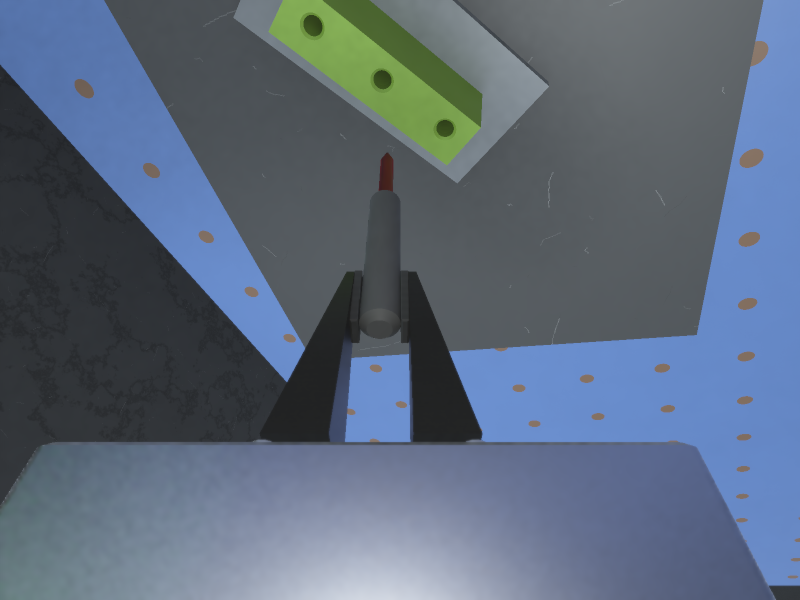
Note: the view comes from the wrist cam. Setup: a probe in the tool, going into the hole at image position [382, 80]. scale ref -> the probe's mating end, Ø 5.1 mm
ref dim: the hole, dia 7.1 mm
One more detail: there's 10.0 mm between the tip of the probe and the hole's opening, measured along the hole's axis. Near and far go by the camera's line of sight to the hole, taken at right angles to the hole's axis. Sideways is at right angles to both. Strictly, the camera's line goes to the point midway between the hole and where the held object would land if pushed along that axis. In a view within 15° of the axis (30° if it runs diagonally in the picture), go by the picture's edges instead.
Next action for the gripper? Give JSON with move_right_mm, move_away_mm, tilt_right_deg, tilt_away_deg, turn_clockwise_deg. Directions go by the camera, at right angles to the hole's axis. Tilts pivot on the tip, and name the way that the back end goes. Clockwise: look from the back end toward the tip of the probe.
{"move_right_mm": -11.8, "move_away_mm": -21.5, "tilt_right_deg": -6, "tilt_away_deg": 5, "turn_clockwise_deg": 0}
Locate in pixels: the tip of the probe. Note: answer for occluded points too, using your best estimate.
[387, 153]
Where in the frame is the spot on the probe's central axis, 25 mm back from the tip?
[386, 183]
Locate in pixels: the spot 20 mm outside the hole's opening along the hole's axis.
[372, 101]
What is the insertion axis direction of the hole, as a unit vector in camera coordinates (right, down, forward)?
[0.14, -0.69, 0.71]
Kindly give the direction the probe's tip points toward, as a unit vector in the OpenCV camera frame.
[0.00, -0.66, 0.75]
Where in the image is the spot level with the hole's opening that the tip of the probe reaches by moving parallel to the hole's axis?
[391, 141]
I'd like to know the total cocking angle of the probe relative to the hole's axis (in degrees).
8
